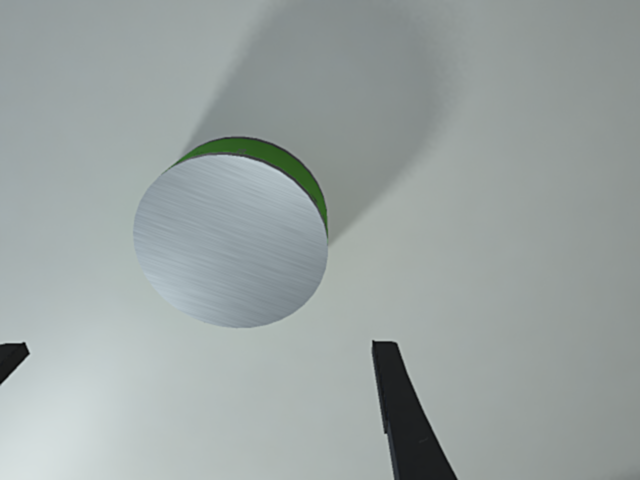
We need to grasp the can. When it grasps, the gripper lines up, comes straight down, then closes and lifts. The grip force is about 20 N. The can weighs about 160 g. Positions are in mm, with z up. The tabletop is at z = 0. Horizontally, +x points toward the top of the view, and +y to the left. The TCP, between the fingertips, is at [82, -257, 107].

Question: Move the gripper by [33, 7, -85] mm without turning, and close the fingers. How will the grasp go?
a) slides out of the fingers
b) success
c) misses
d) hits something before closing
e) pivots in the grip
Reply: a

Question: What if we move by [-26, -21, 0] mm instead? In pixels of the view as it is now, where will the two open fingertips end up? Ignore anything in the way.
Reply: [125, 416] and [437, 415]

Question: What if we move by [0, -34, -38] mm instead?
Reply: [194, 275] and [457, 273]

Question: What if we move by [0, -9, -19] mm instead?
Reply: [96, 306] and [393, 304]
